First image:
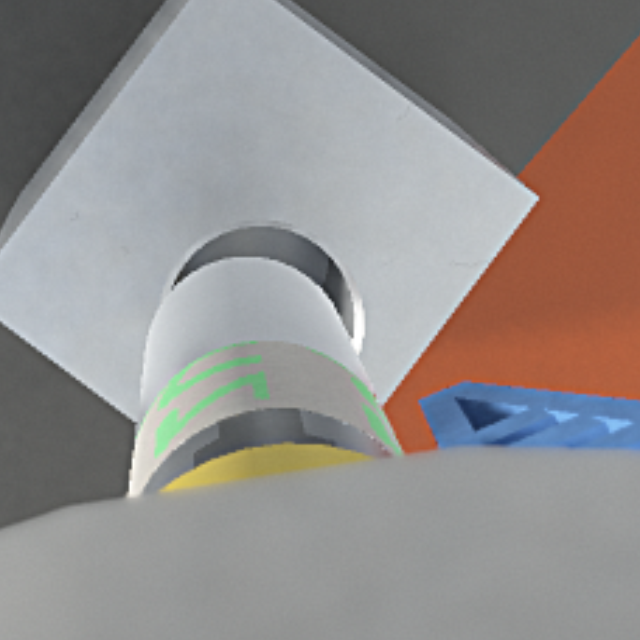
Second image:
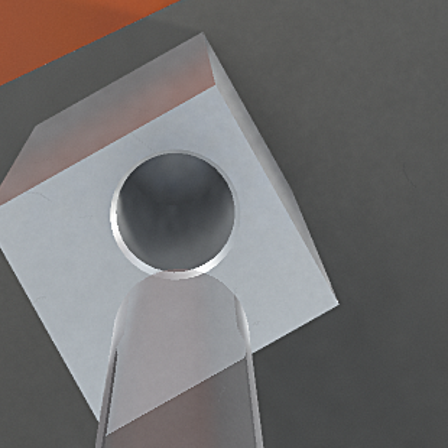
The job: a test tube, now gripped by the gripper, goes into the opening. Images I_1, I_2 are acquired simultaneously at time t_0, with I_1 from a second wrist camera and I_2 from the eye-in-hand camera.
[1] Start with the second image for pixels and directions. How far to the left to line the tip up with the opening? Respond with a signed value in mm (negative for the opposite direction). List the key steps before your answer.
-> Tip at (181, 330), opening at (175, 214)
Gap along the axis ≈ 31.4 mm
Pushed straight in, it lands at (179, 244)
Its miss has a component of 3.0 px to the right
Scale that way ≈ 5.08 px/mm
Offset = 3.0 / 5.08 = 0.6 mm
So: 0.6
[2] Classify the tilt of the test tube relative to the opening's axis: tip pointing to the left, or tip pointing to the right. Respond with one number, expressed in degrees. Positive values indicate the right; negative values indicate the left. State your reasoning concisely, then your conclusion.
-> Tip at (181, 330)
20 mm back along its center line: (179, 419)
If it were straight, that would be at (183, 410)
The difference has a component of 3.6 px to the left
At about 7.5 px/mm, that's 3.6 / 7.5 = 0.5 mm
Its rear end leans asin(0.5 / 20) = 1° that way, so its tip points to the right
So: 1
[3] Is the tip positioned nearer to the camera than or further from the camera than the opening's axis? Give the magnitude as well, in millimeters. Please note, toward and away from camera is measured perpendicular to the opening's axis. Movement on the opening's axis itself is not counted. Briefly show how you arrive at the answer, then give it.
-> The second image: tip at (181, 330), opening at (175, 214)
The first image: tip at (246, 357), opening at (260, 322)
Let g be the gap along the axis, d the offset away from the second image's camera, and s the offset to the right in the second image
s ≈ 0.6 mm
In the second image it looks 17.1 mm out along the axis: 0.37 g + 0.93 d = 17.1
In the first image it looks 3.2 mm out along the axis: 0.27 g - 0.93 d + 0.25 s = 3.2
Solving: g = 31.5 mm, d = 5.9 mm
So: 5.9 mm further
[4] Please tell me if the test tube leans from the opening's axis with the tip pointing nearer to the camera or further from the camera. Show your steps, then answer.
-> If it were straight, the test tube would be seen about 28° from end-on
It's seen about 32° from end-on
Its rear end leans 32 - 28 = 4° further from the camera, so its tip points nearer to the camera
So: Nearer
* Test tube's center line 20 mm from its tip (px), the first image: (255, 408)
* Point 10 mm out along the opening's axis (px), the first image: (265, 345)
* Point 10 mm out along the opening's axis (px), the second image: (175, 235)
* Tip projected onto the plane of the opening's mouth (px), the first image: (236, 280)
